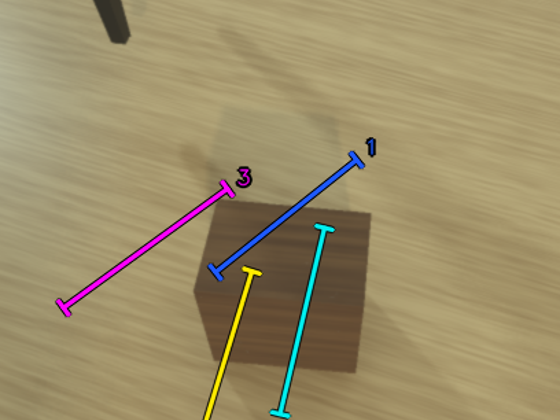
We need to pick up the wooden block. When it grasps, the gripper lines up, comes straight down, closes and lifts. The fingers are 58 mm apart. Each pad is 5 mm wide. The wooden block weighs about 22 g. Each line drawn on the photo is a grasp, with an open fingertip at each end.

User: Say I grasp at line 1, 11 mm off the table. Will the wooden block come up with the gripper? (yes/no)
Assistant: no
